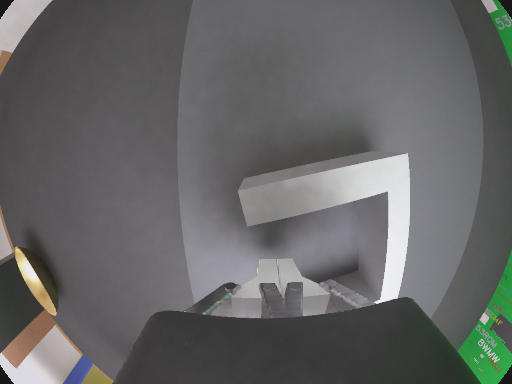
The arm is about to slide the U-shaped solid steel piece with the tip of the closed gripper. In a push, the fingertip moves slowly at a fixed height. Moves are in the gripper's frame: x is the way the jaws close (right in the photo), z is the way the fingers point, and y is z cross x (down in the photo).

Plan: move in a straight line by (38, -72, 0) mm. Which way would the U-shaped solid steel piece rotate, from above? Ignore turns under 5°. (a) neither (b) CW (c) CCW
b

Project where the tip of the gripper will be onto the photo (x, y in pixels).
(358, 137)

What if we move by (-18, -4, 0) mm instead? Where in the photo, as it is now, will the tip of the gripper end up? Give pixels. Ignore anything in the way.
(241, 267)

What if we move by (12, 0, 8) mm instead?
(294, 265)
